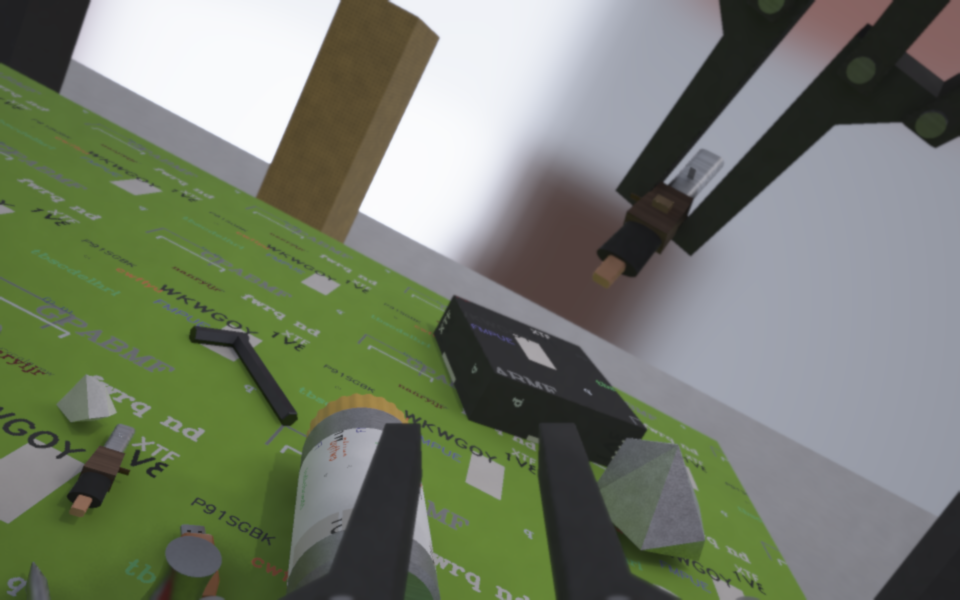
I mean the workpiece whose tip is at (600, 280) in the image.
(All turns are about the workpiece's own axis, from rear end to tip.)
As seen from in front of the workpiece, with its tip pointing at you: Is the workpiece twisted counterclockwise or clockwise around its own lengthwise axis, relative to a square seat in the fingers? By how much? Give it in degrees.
Counterclockwise, 15°
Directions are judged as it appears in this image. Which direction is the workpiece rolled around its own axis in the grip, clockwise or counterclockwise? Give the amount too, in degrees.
Counterclockwise, 15°
